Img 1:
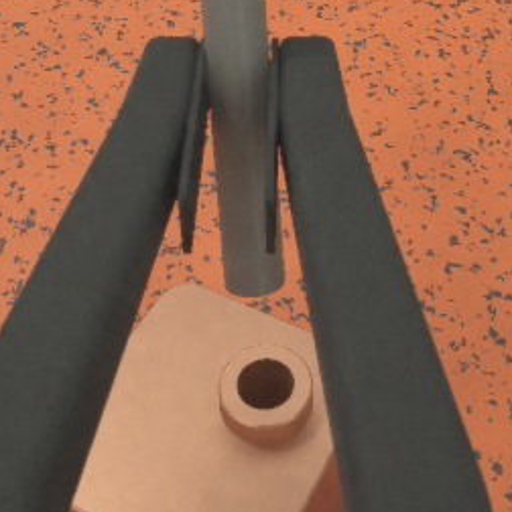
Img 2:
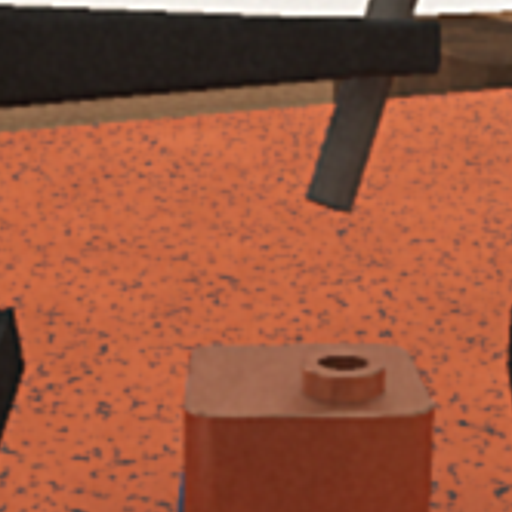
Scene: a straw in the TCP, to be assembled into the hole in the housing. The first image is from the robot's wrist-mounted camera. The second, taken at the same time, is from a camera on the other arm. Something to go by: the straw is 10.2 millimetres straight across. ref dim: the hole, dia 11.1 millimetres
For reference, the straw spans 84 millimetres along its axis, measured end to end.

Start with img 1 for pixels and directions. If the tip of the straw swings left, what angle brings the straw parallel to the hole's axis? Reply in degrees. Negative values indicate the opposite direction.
1.3
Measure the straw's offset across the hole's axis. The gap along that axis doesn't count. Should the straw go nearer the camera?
No
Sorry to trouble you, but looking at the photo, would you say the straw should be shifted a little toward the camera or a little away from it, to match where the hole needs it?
away
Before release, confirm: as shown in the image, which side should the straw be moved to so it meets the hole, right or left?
Right
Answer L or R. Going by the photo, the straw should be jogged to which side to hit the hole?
R
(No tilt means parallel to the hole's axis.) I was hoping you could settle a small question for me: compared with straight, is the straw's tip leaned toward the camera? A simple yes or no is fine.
Yes
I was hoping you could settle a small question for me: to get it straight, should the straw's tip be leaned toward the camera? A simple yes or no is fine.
No
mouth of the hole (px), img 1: (265, 383)
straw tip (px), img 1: (254, 281)
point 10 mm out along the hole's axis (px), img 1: (263, 350)
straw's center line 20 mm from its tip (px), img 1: (246, 171)
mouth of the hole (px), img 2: (343, 362)
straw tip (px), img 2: (327, 206)
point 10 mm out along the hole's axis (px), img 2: (344, 317)
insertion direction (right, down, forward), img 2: [-0.02, 0.98, 0.20]
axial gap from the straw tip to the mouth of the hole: 3.45 cm
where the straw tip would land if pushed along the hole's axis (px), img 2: (324, 364)
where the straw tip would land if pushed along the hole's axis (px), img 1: (261, 404)
